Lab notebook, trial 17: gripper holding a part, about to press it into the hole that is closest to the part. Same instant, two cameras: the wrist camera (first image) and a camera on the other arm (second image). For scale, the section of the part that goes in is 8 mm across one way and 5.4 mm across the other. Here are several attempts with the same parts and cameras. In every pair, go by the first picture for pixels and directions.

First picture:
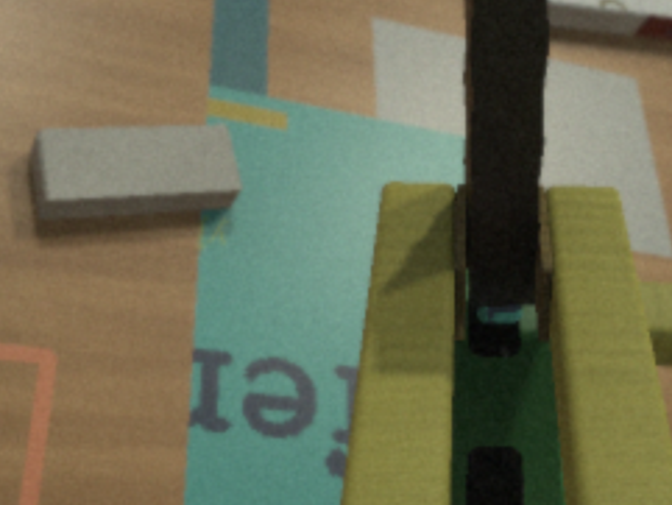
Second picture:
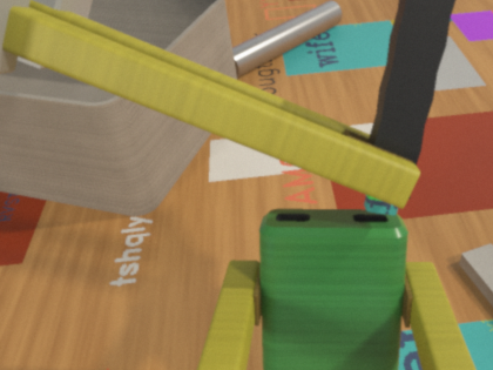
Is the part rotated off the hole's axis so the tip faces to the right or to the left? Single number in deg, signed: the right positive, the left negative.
2
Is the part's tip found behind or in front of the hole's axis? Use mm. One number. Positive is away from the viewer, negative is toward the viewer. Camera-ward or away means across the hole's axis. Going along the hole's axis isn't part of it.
2.3
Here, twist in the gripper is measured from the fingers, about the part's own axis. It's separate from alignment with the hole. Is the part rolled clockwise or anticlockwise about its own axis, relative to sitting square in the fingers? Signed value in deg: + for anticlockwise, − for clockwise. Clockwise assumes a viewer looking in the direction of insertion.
4
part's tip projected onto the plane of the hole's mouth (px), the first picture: (497, 308)
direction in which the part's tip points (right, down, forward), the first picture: [0.01, 0.81, 0.59]
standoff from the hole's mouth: 2.3 mm

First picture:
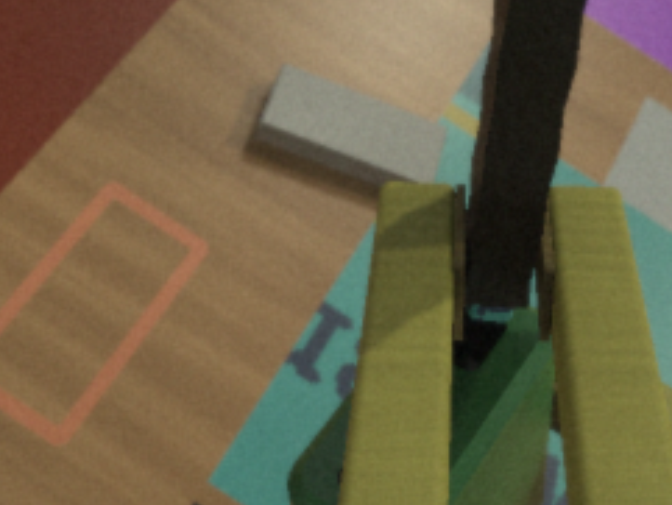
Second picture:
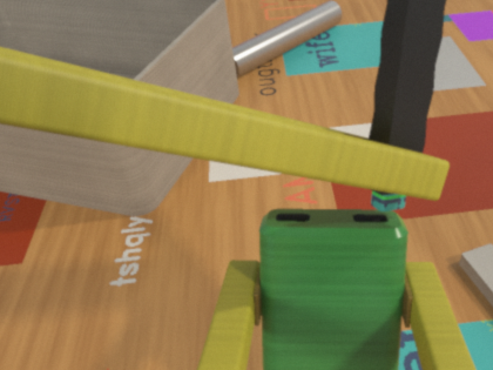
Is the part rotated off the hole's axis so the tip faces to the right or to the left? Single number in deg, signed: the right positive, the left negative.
-5
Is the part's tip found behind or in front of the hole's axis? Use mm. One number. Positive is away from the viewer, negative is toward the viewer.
3.7
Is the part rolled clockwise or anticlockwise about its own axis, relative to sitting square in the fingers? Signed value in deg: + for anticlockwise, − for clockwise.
1
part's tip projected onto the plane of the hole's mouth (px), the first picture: (489, 312)
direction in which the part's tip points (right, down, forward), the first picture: [-0.08, 0.78, 0.62]
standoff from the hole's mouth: 3.2 mm

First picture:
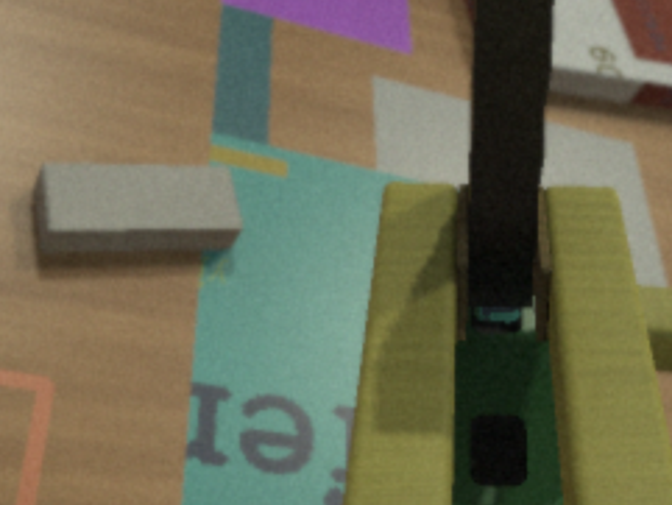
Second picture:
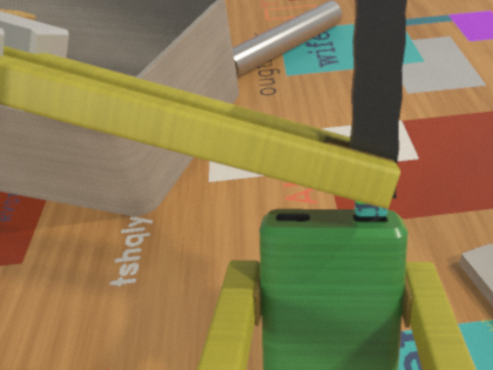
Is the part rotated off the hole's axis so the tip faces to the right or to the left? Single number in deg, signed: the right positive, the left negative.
0
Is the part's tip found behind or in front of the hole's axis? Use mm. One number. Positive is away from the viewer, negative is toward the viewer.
0.0
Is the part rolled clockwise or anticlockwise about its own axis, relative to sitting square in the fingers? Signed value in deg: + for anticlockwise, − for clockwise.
0
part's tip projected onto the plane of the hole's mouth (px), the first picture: (496, 303)
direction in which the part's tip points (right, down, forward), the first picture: [-0.01, 0.78, 0.62]
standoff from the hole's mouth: 1.5 mm

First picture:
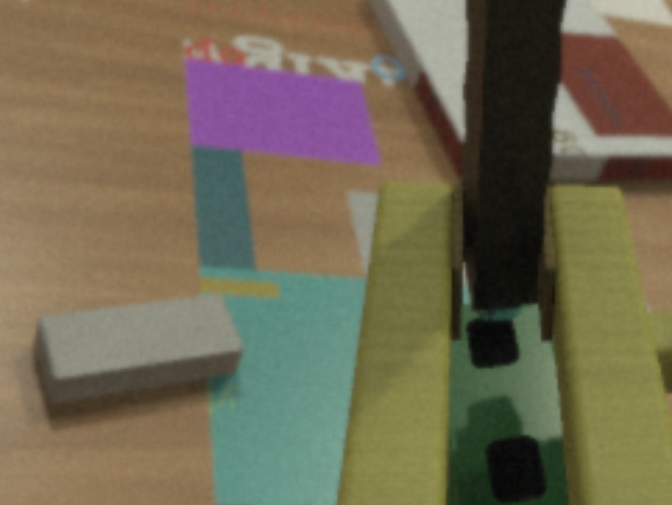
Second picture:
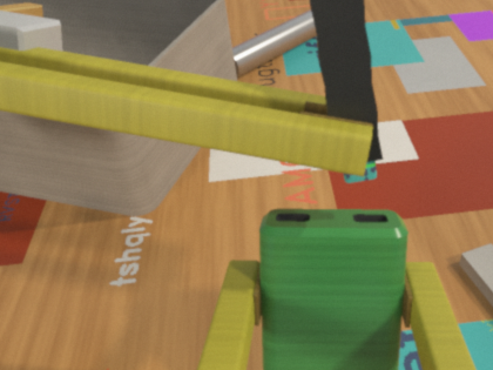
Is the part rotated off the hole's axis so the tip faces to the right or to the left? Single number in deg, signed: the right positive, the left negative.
-6
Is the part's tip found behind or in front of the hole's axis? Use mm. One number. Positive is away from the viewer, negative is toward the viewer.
-3.0
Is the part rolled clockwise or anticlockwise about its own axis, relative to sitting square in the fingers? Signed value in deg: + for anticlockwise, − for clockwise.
9
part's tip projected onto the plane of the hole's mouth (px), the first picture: (503, 357)
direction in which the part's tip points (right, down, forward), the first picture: [-0.01, 0.75, 0.66]
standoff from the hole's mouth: 11.0 mm

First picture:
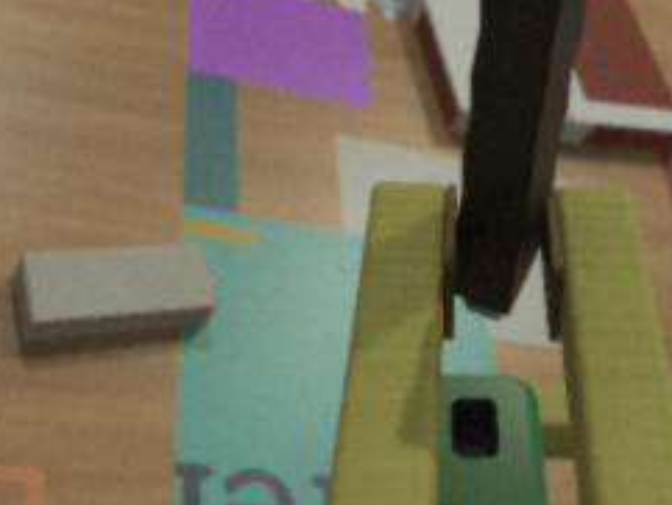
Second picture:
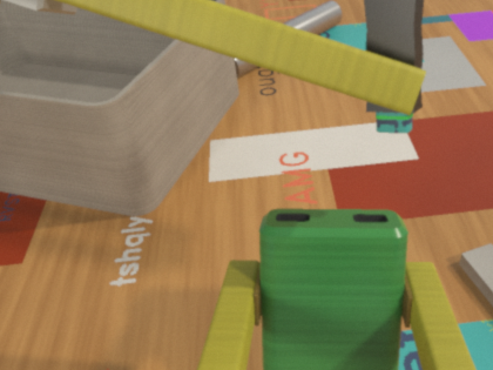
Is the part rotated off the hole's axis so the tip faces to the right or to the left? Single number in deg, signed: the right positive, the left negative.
-2
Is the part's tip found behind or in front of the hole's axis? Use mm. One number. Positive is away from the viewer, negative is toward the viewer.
4.7
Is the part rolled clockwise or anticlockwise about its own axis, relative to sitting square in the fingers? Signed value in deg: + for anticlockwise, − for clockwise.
-22
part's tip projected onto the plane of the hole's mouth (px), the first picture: (483, 396)
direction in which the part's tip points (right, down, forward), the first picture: [-0.06, 0.72, 0.69]
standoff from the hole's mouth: 22.8 mm
